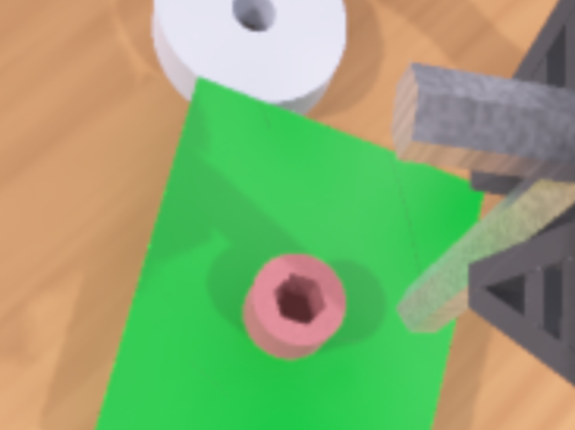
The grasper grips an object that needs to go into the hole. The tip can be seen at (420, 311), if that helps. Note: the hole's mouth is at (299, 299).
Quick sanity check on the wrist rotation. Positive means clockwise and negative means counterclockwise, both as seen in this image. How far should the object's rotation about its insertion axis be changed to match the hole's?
14.0°

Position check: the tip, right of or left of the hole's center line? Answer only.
Right

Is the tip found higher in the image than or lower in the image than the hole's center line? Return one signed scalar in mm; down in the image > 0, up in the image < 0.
3.3

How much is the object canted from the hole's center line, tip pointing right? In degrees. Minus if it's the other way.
0.0
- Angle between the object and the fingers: 11.0°
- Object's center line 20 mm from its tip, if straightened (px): (468, 271)
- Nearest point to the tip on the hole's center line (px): (315, 278)
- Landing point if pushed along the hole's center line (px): (398, 329)
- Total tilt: 0.0°
